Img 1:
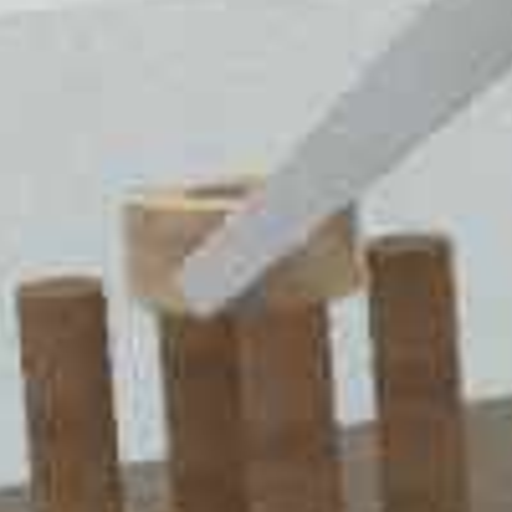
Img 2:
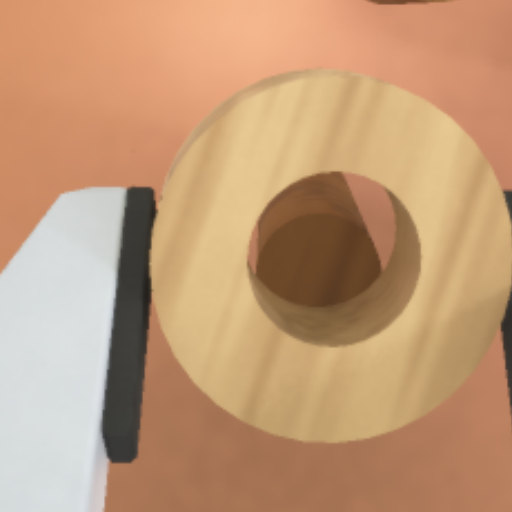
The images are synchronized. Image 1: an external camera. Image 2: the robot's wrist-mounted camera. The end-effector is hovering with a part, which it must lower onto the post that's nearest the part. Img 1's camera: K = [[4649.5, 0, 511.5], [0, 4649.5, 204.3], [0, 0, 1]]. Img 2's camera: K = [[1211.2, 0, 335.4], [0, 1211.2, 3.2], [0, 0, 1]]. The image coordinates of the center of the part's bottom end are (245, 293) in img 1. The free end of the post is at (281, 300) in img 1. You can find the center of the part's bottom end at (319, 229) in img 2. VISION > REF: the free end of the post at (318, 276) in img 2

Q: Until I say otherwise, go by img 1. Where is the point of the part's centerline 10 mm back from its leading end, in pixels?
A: (240, 217)

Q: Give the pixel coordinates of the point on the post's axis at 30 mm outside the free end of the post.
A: (264, 71)

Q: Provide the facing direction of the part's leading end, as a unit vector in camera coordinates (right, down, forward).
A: [0.05, 0.99, 0.15]

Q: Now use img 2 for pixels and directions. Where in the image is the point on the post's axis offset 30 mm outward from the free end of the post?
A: (335, 371)

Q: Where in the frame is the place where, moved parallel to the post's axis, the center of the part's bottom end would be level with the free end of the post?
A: (319, 227)

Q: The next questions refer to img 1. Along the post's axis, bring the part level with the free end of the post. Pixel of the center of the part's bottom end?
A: (246, 301)

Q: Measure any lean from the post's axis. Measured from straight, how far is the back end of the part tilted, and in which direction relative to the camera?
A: 3°, away from the camera

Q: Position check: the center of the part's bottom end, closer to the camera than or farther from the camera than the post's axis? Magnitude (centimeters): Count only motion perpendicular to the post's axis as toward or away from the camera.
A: 0.09 cm farther
